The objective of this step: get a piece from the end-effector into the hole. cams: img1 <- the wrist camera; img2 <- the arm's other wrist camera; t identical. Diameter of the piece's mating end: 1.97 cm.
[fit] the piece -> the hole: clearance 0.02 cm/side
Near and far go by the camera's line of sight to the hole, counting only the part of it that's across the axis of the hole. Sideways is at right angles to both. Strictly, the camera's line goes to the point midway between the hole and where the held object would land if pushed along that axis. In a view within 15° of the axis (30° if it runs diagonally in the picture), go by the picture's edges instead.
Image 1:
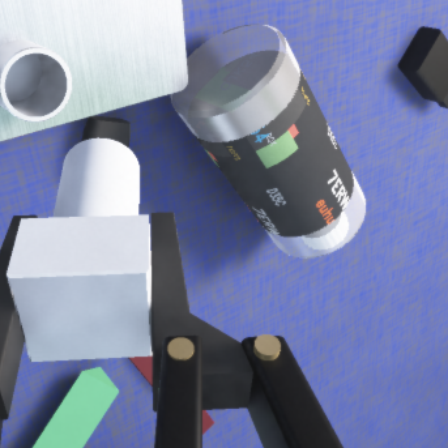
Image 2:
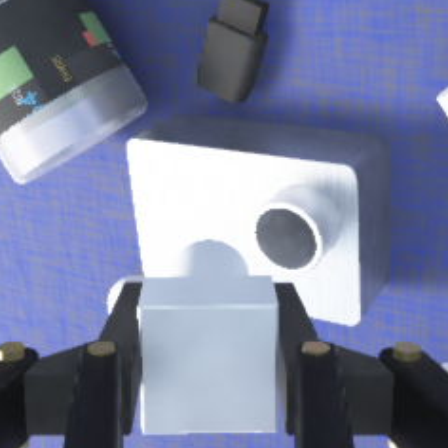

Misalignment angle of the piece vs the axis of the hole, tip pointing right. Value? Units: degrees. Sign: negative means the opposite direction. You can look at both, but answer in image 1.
30

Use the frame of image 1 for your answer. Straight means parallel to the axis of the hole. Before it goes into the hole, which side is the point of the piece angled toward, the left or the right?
It's angled toward the right.

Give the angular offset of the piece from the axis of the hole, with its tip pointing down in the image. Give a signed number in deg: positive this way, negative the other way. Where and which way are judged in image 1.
-12

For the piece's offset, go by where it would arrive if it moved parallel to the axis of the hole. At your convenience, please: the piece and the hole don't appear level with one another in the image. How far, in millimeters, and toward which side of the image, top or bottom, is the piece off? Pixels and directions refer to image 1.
Toward the bottom, 12.2 mm

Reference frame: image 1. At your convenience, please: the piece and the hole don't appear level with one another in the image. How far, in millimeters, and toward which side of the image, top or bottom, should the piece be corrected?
Toward the top, 12.2 mm
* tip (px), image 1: [101, 170]
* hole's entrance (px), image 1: [37, 85]
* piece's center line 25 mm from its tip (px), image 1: [94, 233]
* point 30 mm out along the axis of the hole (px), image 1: [77, 108]
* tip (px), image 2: [208, 278]
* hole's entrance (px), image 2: [285, 238]
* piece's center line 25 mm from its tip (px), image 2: [208, 317]
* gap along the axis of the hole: 0.0462 m
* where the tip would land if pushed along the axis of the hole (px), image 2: [291, 202]
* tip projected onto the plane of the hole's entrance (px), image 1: [36, 124]

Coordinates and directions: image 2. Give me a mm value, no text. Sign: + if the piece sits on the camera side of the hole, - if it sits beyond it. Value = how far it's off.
10.6

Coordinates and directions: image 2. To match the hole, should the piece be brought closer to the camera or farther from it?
Farther
